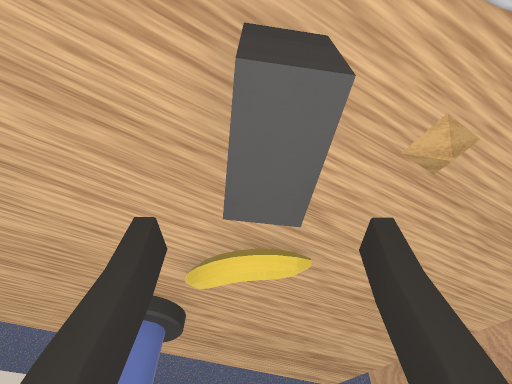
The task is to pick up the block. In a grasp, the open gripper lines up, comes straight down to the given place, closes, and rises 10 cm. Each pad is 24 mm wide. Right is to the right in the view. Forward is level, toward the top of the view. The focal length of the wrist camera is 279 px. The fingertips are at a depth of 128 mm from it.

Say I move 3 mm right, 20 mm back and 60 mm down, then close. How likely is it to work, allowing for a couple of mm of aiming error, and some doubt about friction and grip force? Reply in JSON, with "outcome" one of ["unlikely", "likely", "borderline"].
{"outcome": "unlikely"}

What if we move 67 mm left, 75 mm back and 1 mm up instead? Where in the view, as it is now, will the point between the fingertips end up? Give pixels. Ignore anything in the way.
(155, 309)

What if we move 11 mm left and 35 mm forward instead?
(234, 175)

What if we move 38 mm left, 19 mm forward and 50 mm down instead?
(194, 140)

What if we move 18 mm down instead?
(262, 207)
